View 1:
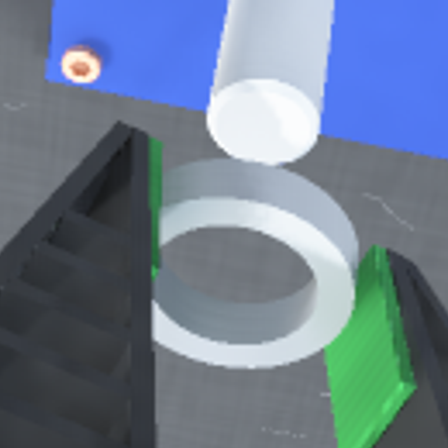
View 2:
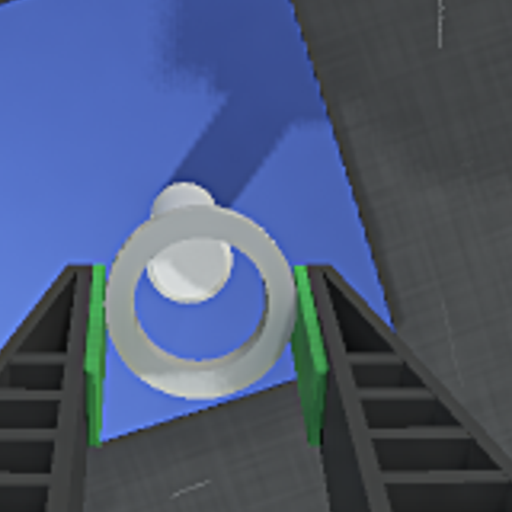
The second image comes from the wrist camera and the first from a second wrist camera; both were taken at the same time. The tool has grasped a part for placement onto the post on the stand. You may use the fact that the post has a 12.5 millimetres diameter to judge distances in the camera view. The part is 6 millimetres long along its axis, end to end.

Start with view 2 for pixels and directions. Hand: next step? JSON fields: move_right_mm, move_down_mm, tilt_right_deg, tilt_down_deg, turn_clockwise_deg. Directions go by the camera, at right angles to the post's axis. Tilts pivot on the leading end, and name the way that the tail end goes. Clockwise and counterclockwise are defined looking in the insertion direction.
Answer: {"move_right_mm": -1.0, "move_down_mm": -1.4, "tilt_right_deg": -1, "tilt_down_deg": 0, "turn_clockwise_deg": 0}
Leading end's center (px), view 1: [239, 245]
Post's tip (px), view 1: [262, 128]
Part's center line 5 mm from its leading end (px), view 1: [233, 281]
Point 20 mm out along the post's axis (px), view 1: [242, 257]
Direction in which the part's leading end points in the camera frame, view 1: [0.14, -0.71, 0.69]
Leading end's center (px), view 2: [199, 297]
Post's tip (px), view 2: [189, 262]
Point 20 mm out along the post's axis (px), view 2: [191, 286]
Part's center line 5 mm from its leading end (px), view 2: [200, 304]
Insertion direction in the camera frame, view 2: [0.01, -0.21, 0.98]
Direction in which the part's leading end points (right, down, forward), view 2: [0.00, -0.21, 0.98]
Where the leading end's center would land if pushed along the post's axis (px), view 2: [196, 271]
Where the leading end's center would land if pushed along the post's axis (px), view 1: [260, 116]
